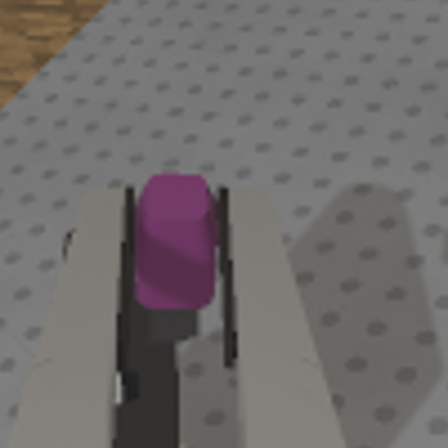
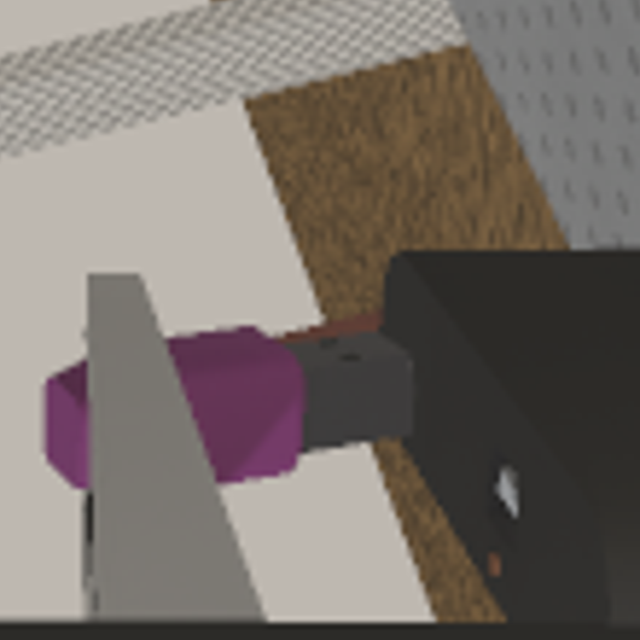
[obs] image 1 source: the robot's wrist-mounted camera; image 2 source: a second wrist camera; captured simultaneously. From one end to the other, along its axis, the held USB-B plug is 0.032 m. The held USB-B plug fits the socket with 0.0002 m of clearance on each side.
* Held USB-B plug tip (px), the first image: [175, 320]
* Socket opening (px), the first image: [113, 385]
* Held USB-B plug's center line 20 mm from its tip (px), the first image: [176, 248]
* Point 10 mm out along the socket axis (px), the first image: [111, 337]
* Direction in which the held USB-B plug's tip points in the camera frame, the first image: [-0.01, 0.56, 0.83]
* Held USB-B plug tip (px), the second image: [391, 379]
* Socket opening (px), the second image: [501, 497]
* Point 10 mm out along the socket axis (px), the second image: [390, 499]
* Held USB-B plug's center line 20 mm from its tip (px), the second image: [192, 410]
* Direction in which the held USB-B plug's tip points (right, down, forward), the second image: [0.93, -0.08, 0.37]
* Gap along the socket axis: 9.3 mm
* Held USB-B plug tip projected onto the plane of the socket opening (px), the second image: [493, 377]
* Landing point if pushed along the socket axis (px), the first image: [175, 364]

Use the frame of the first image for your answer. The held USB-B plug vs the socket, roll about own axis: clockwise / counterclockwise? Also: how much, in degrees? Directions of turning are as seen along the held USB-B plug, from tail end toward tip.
Hard to tell from this view: somewhere between 16 degrees clockwise and 13 degrees counterclockwise. A closer look or another angle would help.

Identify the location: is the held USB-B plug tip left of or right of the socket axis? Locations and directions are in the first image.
Right

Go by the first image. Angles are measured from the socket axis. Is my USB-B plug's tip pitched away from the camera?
Yes.

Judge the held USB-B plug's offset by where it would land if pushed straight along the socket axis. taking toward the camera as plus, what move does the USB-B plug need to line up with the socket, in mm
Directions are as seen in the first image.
+4.3 mm

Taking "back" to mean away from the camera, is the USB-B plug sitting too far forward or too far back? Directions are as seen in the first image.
too far back

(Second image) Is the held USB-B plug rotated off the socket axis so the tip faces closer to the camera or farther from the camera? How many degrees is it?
16 degrees farther

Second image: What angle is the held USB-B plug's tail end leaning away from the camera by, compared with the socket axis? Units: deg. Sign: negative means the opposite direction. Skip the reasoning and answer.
-16
